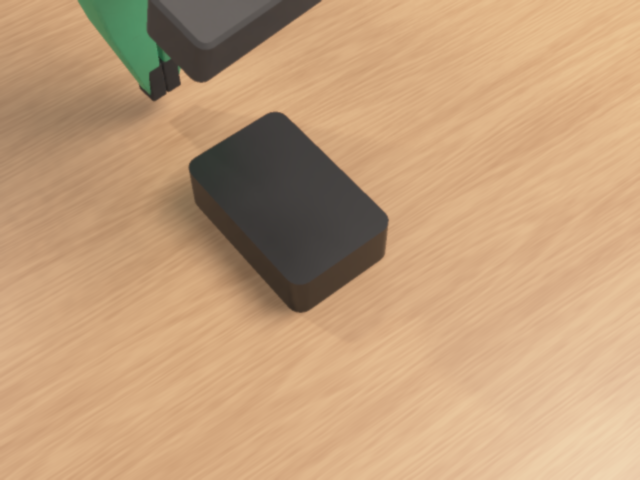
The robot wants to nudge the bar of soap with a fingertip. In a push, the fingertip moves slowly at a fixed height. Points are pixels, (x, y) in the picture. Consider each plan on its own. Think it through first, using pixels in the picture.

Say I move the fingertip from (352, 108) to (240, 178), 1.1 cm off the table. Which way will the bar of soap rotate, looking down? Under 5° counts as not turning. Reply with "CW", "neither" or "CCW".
Center of mass: (287, 208)
Looking along the push, its line passes 2.6 cm right of the center of mass.
Pushing on the right turns it counterclockwise.
Answer: CCW

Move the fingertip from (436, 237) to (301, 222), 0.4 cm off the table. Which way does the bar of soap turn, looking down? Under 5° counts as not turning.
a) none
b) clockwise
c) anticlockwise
Center of mass: (287, 208)
Looking along the push, its line passes 0.1 cm left of the center of mass.
The fingertip meets that side 38° from head-on, so it slides along it, and the force ends up left of the center of mass.
That turns it clockwise.
Answer: b

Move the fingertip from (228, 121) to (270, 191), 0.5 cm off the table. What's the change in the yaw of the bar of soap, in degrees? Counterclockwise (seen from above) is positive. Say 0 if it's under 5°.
Center of mass: (287, 208)
Looking along the push, its line passes 0.1 cm right of the center of mass.
That leaves almost no lever to turn it.
Answer: 0

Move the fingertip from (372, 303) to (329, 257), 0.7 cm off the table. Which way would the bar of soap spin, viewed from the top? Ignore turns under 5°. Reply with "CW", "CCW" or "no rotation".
Center of mass: (287, 208)
The line of the push goes through the center of mass.
That leaves almost no lever to turn it.
Answer: no rotation

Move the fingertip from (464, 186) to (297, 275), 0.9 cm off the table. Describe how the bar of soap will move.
Center of mass: (287, 208)
Looking along the push, its line passes 2.9 cm left of the center of mass.
Pushing on the left turns it clockwise.
Answer: It slides, and turns clockwise by about 50° (seen from above).

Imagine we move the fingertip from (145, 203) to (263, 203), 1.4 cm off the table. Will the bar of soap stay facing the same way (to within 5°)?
Center of mass: (287, 208)
Looking along the push, its line passes 0.1 cm left of the center of mass.
The fingertip meets that side 39° from head-on, so it slides along it, and the force ends up left of the center of mass.
That turns it clockwise.
Answer: No
